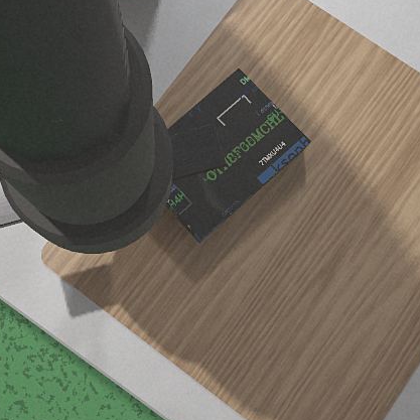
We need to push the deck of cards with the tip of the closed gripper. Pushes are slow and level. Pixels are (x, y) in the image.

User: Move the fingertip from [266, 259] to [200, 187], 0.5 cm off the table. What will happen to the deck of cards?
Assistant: It slides, and turns clockwise by about 30° (seen from above).
